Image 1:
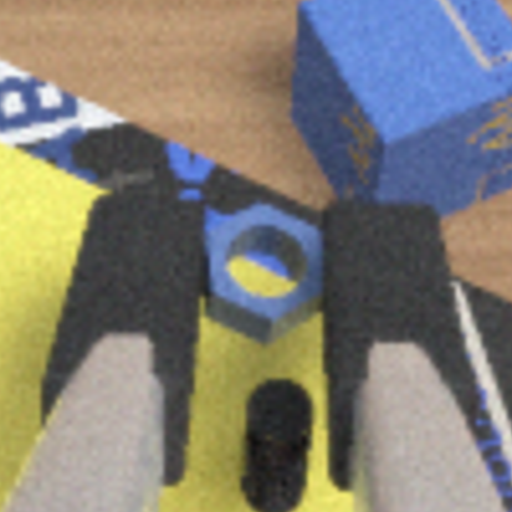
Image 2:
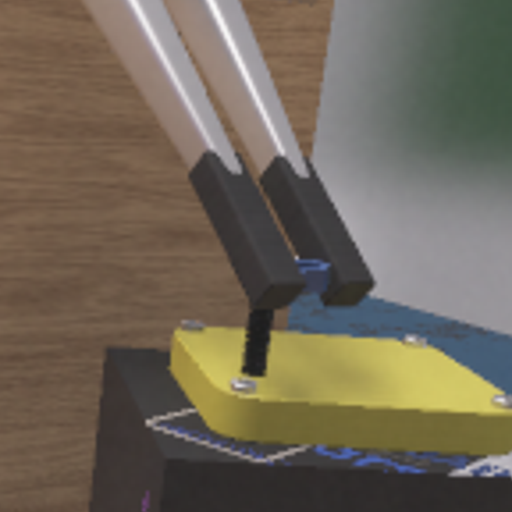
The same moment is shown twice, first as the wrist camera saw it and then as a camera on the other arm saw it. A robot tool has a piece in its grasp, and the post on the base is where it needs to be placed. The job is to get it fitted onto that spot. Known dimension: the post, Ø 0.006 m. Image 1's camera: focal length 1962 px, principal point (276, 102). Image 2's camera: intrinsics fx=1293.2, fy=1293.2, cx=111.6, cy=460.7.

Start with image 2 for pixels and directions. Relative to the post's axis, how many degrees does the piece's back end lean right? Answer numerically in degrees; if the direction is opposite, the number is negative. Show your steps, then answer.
Bottom at (303, 288)
10 mm back along its center line: (306, 242)
If it were straight, that would be at (310, 241)
The difference has a component of 3.6 px left
At about 4.79 px/mm, that's 3.6 / 4.79 = 0.8 mm
Its back end leans asin(0.8 / 10) = 5° that way, so its bottom points right
So: -5
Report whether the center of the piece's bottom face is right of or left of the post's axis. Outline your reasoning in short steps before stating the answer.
Bottom at (303, 288), post at (264, 292)
Gap along the axis ≈ 2.8 mm
Pushed straight on, it lands at (301, 301)
Its miss has a component of 38.1 px right
Scale that way ≈ 4.66 px/mm
Offset = 38.1 / 4.66 = 8.2 mm
So: Right
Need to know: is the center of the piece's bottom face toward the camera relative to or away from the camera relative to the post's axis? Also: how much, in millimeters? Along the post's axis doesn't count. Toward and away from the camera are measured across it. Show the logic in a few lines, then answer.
Image 2: bottom at (303, 288), post at (264, 292)
Image 1: bottom at (257, 288), post at (280, 408)
Let g be the gap along the axis, d the offset away from image 2's camera, and s the offset to the right in image 2
s ≈ 8.2 mm
In image 2 it looks 1.8 mm out along the axis: 0.99 g + 0.17 d = 1.8
In image 1 it looks 9.9 mm out along the axis: 0.4 g - 0.71 d + 0.58 s = 9.9
Solving: g = 2.8 mm, d = -5.7 mm
So: 5.7 mm toward
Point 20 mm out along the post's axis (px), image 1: (289, 301)
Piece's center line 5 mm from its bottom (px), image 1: (266, 260)
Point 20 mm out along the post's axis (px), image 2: (277, 200)
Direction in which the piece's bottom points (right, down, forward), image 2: [-0.01, 0.92, 0.39]
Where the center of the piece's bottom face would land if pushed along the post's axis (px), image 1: (257, 303)
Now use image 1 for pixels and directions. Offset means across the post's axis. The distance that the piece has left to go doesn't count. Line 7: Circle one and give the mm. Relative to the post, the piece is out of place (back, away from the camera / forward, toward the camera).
Back, away from the camera, 9.6 mm
